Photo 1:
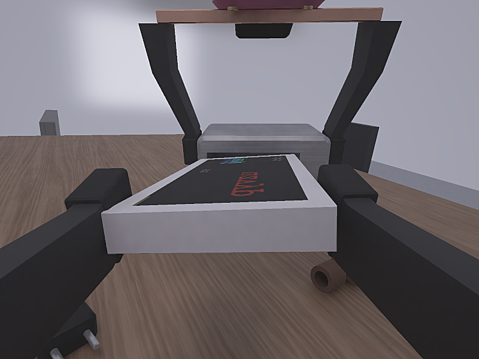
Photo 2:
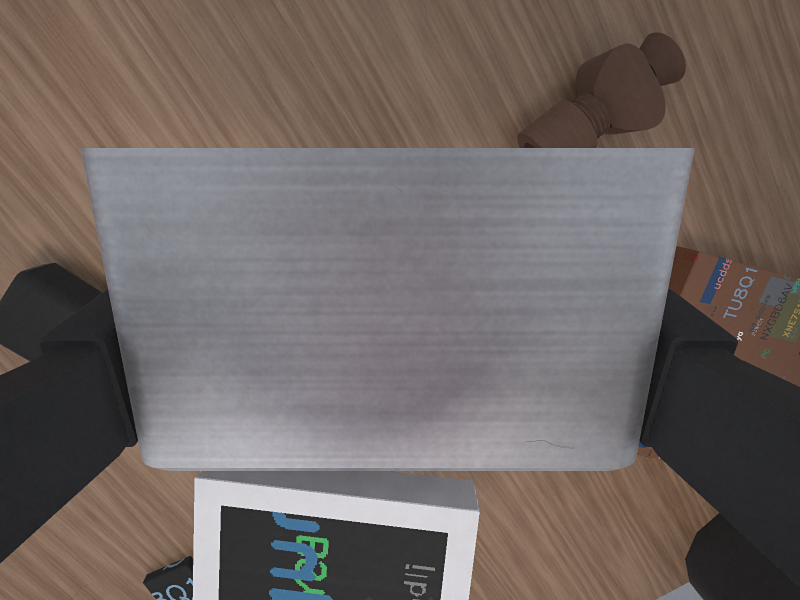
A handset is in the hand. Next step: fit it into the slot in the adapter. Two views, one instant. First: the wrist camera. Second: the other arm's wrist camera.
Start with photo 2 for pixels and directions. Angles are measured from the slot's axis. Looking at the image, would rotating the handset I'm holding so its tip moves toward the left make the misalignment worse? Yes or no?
No
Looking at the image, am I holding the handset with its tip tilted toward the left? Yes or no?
No
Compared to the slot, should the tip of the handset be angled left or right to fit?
Left.
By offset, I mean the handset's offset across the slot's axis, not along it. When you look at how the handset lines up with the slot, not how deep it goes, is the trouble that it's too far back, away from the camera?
No
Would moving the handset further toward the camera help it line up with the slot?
No
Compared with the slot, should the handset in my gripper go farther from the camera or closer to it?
It should go farther from the camera.
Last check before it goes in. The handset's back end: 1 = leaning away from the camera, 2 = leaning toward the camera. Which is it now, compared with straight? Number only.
2
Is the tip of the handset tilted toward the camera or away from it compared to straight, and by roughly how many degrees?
Away from the camera, 8°
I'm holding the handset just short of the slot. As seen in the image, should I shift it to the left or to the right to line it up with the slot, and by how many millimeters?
To the right, 4 mm
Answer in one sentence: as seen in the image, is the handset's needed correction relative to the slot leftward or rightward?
Its needed correction is rightward.
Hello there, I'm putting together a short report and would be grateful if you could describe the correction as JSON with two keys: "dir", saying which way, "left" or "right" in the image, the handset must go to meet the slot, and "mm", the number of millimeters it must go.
{"dir": "right", "mm": 4}
